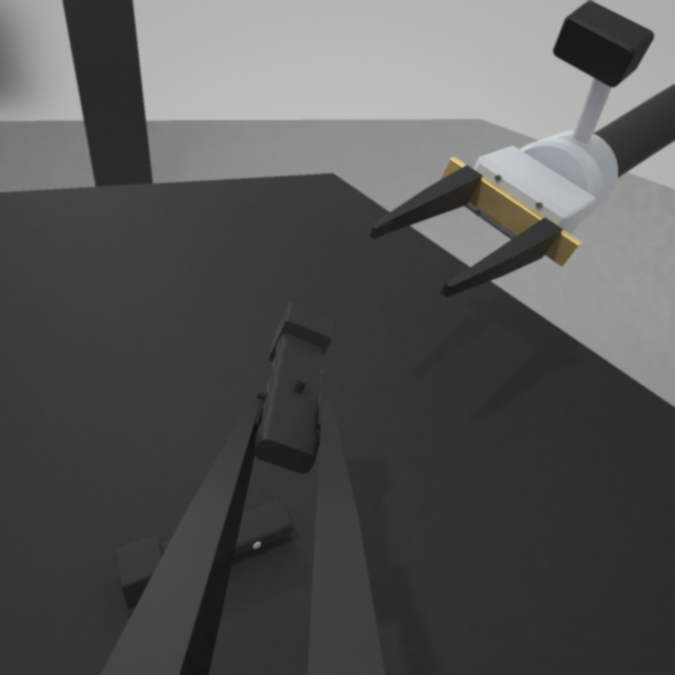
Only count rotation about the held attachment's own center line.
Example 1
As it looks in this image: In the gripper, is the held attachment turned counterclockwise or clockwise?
Clockwise
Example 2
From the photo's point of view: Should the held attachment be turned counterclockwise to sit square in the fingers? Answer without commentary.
Yes
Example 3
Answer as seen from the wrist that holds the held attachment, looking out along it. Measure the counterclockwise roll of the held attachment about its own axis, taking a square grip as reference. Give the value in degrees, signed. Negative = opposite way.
-23.7
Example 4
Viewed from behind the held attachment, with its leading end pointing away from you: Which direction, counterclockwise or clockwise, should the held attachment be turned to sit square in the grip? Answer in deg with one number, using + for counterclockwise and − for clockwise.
23.7
